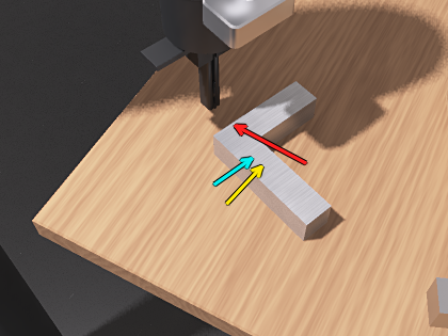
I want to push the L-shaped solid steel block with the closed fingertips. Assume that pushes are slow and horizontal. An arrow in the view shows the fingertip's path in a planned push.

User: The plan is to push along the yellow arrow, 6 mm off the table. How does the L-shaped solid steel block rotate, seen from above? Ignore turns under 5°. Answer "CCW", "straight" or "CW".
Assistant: straight
